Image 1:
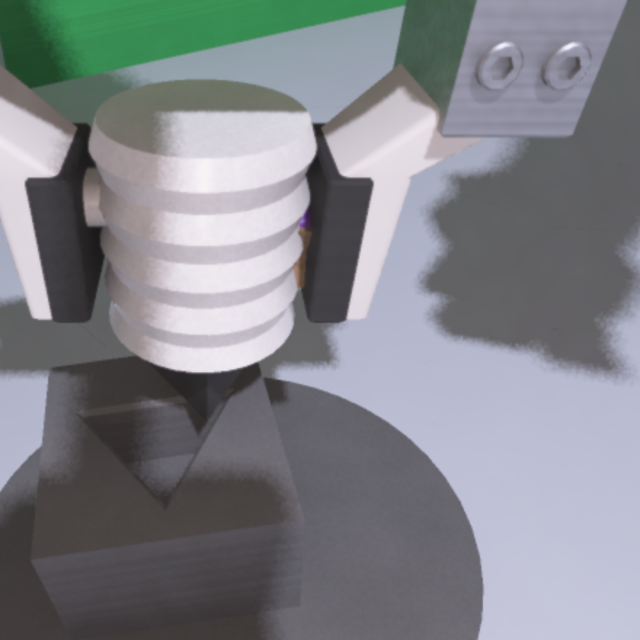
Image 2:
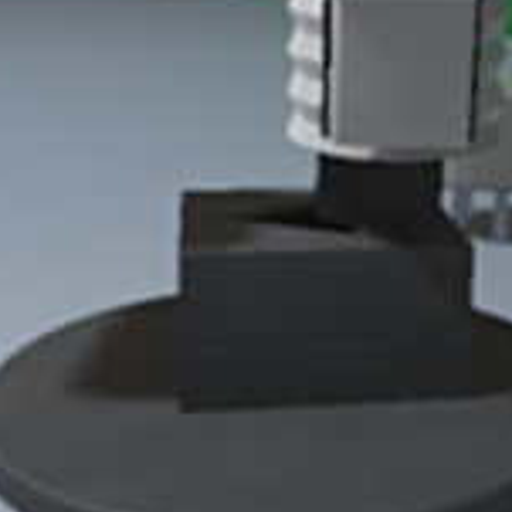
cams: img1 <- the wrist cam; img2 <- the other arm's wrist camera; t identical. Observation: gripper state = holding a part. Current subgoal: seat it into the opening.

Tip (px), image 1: (201, 376)
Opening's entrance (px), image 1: (158, 432)
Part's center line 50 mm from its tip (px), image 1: (202, 118)
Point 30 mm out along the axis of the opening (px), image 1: (132, 300)
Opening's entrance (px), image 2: (316, 215)
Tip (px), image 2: (392, 219)
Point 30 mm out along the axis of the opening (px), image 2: (317, 58)
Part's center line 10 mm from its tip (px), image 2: (394, 167)
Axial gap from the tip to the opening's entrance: 1.7 mm
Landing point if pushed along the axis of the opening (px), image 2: (392, 228)
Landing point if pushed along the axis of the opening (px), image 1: (202, 382)
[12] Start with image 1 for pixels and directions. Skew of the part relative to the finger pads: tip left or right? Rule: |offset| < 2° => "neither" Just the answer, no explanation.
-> neither
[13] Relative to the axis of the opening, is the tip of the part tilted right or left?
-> Left
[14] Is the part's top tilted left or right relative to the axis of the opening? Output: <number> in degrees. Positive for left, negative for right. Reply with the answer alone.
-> -5
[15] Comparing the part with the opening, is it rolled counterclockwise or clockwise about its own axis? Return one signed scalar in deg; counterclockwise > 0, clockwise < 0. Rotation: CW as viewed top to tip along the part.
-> -2
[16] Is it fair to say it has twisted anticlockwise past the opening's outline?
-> No
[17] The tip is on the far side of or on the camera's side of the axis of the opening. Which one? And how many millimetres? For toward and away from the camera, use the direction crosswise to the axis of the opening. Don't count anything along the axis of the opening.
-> Far side, 12.9 mm
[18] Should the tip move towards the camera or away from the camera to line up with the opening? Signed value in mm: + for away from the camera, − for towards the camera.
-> -12.9
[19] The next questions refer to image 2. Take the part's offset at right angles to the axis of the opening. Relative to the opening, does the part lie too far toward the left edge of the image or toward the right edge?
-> It lies too far toward the right edge.
